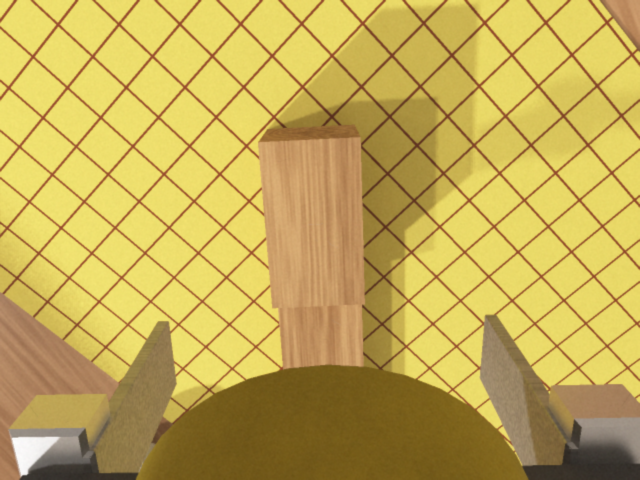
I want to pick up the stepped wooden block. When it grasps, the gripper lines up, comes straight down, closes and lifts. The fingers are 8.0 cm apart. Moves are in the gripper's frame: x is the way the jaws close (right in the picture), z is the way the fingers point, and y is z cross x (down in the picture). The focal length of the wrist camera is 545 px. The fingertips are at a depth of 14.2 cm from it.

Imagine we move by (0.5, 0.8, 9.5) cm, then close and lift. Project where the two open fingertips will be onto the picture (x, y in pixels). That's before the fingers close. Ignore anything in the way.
(242, 253) and (429, 249)

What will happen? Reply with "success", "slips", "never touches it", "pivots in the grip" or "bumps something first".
success

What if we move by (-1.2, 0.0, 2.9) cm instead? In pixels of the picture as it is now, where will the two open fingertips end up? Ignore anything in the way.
(157, 304) and (415, 299)

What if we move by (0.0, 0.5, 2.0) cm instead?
(192, 331) and (461, 325)

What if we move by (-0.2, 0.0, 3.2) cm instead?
(193, 299) and (445, 294)

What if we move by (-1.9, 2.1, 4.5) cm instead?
(158, 339) and (386, 335)

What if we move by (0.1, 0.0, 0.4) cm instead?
(181, 344) and (481, 338)

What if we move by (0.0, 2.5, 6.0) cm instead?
(221, 327) and (432, 322)

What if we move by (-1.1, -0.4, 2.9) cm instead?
(160, 293) and (419, 288)

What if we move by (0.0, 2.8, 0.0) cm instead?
(183, 439) and (472, 434)
